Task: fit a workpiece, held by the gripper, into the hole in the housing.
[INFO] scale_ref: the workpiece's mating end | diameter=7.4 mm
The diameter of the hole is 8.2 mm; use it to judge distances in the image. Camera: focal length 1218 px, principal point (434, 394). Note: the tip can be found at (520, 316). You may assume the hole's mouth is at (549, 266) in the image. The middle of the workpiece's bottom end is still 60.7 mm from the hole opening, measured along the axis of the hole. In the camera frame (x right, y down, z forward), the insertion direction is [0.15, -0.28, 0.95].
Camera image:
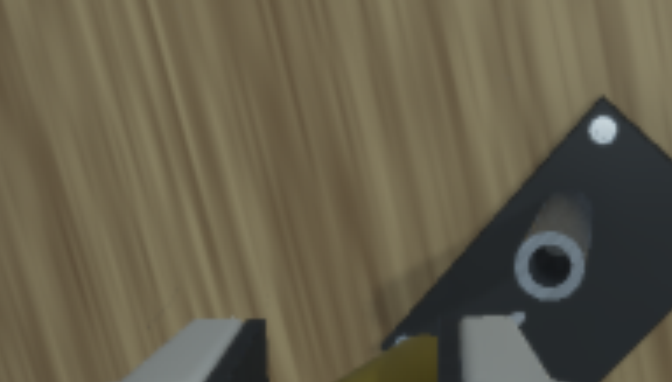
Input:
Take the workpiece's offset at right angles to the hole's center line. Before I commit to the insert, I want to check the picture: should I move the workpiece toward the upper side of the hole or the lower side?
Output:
Move it toward the lower side in the picture.
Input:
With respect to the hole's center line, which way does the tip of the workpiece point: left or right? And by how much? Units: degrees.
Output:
Unclear from this view: somewhere between 14° left and 37° right. A closer look or another angle would help.
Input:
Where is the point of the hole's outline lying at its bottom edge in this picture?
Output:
(549, 287)
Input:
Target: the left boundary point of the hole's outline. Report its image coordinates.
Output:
(527, 265)
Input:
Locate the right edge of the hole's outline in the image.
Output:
(571, 266)
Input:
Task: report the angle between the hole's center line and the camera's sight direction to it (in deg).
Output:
11
